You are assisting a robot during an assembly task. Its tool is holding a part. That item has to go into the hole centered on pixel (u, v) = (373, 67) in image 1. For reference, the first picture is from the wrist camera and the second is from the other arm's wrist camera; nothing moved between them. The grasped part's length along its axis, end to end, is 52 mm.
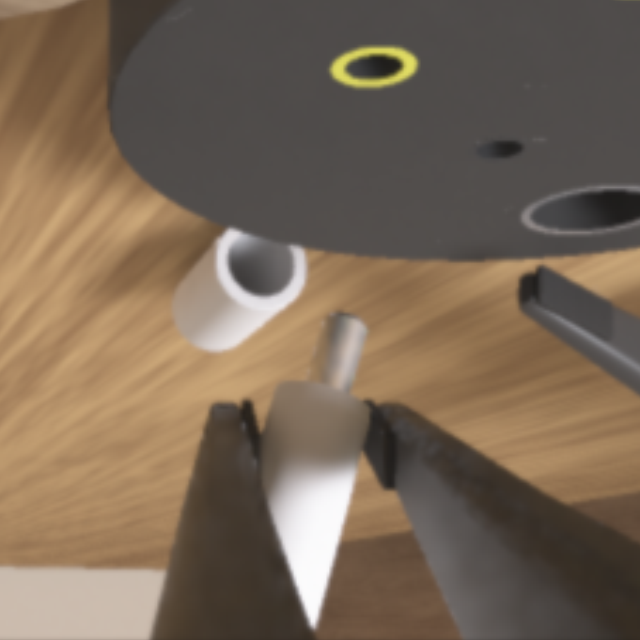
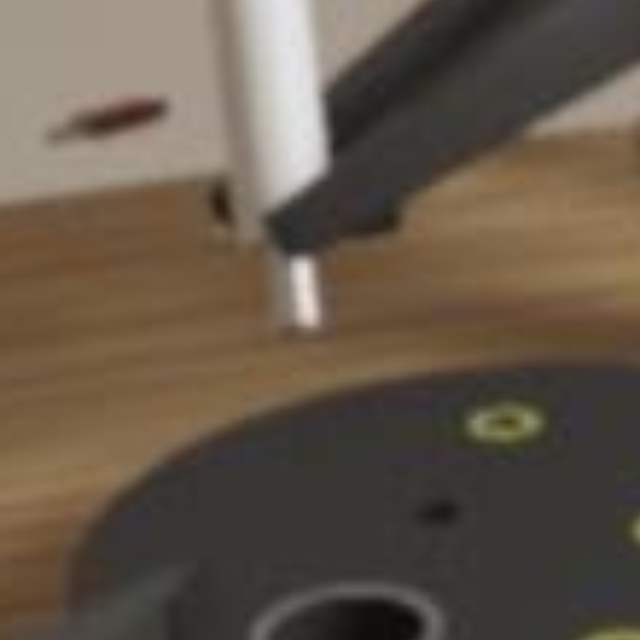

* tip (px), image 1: (346, 319)
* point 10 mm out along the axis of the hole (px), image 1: (377, 157)
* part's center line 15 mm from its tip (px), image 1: (314, 432)
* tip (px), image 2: (299, 331)
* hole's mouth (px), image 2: (504, 423)
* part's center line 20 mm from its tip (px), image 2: (277, 168)
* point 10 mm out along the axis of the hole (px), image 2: (499, 352)
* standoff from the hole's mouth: 19.5 mm
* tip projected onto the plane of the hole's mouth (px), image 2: (317, 480)
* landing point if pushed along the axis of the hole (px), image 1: (341, 169)

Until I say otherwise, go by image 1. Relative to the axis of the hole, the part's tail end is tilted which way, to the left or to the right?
left

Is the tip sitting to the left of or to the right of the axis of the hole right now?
left

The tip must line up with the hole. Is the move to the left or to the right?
right

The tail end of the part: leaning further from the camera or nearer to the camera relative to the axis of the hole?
nearer

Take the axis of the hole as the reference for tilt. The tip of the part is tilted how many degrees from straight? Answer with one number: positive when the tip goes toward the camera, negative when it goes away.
-9°

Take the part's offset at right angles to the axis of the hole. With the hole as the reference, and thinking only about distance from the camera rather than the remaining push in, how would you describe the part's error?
Further from the camera than the target

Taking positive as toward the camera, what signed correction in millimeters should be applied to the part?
+27.8 mm
